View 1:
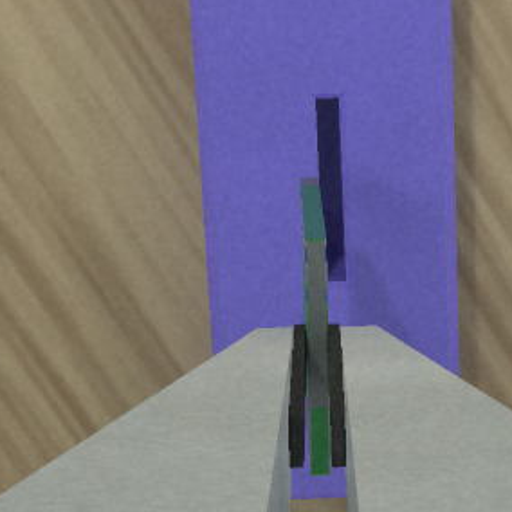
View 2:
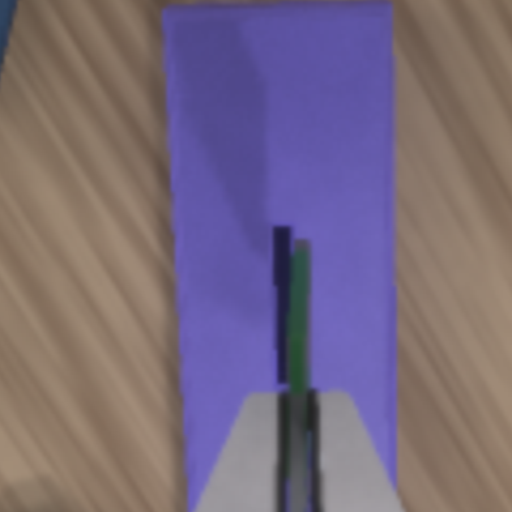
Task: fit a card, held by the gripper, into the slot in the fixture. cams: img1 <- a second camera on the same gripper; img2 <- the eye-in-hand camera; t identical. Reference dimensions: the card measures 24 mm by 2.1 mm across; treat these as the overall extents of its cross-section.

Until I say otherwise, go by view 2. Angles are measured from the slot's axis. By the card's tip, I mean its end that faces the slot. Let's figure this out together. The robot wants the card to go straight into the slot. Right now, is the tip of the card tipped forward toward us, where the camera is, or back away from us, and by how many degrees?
Forward toward us, 5.8 degrees.
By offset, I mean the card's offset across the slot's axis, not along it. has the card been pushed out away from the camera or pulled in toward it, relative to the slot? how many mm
pulled in toward the camera, 4.3 mm
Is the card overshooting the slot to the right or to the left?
right
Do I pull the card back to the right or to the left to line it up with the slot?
left
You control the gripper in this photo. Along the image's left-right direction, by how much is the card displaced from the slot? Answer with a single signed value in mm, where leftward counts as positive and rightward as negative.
-2.7 mm
